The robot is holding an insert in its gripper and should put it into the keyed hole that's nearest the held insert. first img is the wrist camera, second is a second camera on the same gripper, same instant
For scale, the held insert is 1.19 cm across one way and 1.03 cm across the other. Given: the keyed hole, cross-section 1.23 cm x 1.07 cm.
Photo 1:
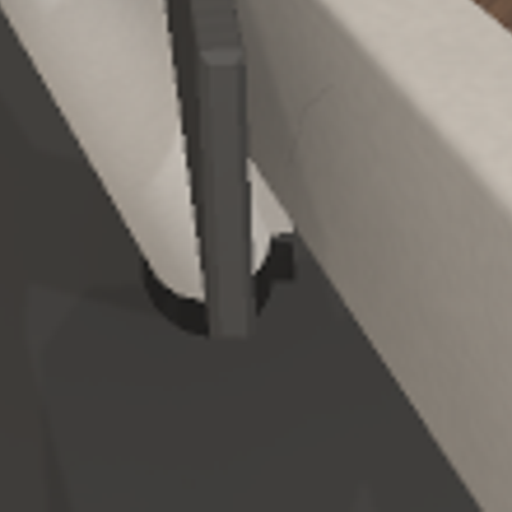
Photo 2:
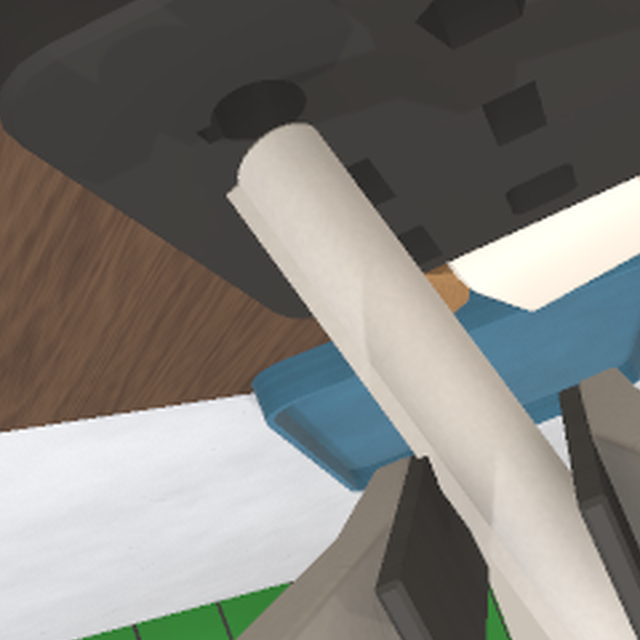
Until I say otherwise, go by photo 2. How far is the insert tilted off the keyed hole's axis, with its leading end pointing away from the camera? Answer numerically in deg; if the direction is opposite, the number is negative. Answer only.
2
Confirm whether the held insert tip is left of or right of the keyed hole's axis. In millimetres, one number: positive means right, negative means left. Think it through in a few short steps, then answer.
Leading end at [276, 156], keyed hole at [259, 111]
Gap along the axis ≈ 5.4 mm
Pushed straight in, it lands at [259, 111]
Its miss has a component of 0.3 px left
Scale that way ≈ 9.24 px/mm
Offset = 0.3 / 9.24 = 0.0 mm
So: 0.0
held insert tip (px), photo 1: [208, 232]
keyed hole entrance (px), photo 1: [207, 265]
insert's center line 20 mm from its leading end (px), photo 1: [141, 104]
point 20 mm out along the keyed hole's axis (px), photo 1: [209, 139]
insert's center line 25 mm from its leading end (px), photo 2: [410, 337]
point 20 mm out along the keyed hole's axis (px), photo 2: [324, 278]
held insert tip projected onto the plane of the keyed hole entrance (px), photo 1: [207, 264]
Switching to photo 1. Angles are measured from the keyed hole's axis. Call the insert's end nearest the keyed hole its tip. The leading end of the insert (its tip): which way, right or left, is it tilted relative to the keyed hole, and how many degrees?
Right, 14°
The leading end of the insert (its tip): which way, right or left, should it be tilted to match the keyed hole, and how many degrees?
Left, 14°
